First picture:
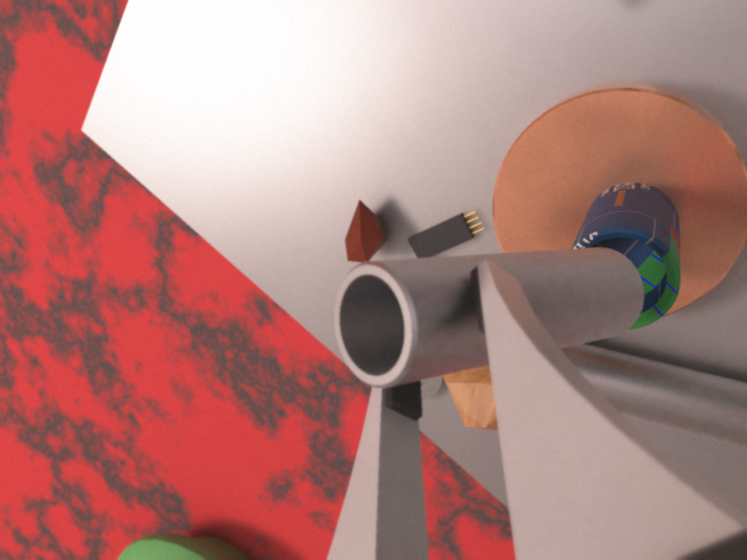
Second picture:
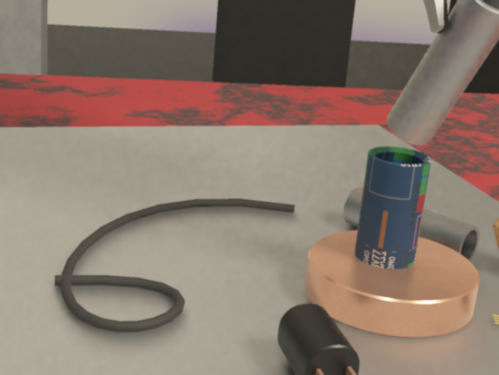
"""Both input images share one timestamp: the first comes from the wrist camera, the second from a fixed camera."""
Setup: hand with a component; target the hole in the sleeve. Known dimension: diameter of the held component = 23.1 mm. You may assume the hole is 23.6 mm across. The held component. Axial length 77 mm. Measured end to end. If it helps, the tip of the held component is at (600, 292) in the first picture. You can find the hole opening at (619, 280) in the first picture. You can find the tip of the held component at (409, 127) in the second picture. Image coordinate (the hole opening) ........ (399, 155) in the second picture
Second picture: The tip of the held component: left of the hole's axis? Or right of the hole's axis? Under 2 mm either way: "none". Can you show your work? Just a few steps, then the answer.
Leading end at (409, 127), hole at (399, 155)
Gap along the axis ≈ 15.2 mm
Pushed straight in, it lands at (404, 158)
Its miss has a component of 5.7 px right
Scale that way ≈ 2.12 px/mm
Offset = 5.7 / 2.12 = 2.7 mm
Answer: Right
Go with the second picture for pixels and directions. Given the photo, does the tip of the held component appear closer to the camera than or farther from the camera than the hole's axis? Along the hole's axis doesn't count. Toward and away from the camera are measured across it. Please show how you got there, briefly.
The second picture: leading end at (409, 127), hole at (399, 155)
The first picture: leading end at (600, 292), hole at (619, 280)
Let g be the gap along the axis, d the offset away from the second picture's camera, and s the offset to the right in the second picture
s ≈ 2.7 mm
In the second picture it looks 13.7 mm out along the axis: 0.96 g + 0.28 d = 13.7
In the first picture it looks 3.9 mm out along the axis: 0.36 g + 0.82 d + 0.43 s = 3.9
Solving: g = 15.2 mm, d = -3.4 mm
Answer: Closer
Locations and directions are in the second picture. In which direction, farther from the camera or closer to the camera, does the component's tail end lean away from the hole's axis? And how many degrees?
23 degrees closer
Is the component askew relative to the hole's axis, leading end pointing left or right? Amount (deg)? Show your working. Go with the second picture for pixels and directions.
Leading end at (409, 127)
50 mm back along its center line: (461, 46)
If it were straight, that would be at (425, 20)
The difference has a component of 38.5 px right
At about 2.31 px/mm, that's 38.5 / 2.31 = 16.7 mm
Its tail end leans asin(16.7 / 50) = 20° that way, so its leading end points left
Answer: 20 degrees left
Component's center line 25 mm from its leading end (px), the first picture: (541, 300)
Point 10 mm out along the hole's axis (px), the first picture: (616, 294)
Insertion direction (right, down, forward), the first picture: [0.40, -0.35, 0.85]
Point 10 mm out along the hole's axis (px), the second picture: (402, 135)
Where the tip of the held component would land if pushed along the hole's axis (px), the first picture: (605, 272)
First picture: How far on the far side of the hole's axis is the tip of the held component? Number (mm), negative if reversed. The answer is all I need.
-1.6
